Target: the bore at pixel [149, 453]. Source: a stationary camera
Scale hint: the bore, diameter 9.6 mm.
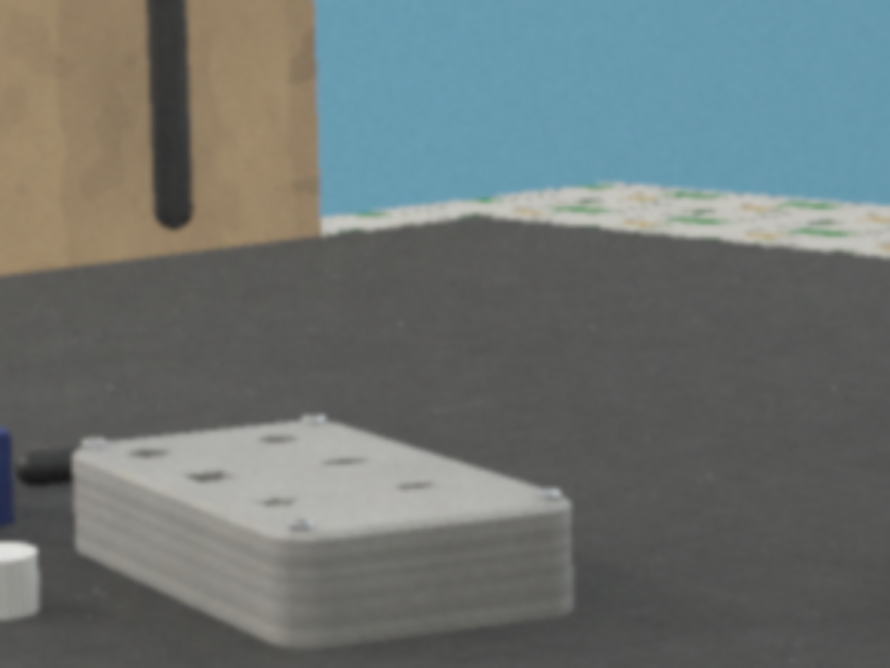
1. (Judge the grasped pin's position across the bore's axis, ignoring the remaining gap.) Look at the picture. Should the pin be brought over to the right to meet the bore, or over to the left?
left
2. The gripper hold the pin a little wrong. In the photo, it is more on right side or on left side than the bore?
Right side
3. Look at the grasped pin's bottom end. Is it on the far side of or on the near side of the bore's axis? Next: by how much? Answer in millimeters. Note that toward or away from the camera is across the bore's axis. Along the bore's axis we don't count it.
Hard to tell from this view: probably between 4 mm to the far side and 19 mm to the far side. I'd look again from closer, or from another side.
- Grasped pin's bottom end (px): [174, 229]
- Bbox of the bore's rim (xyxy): [126, 449, 172, 457]
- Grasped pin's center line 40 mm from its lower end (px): [167, 38]
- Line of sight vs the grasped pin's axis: 83 degrees
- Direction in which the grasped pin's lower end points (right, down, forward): [0.05, 0.99, 0.12]
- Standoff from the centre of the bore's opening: 45 mm
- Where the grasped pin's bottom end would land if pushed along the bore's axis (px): [181, 440]
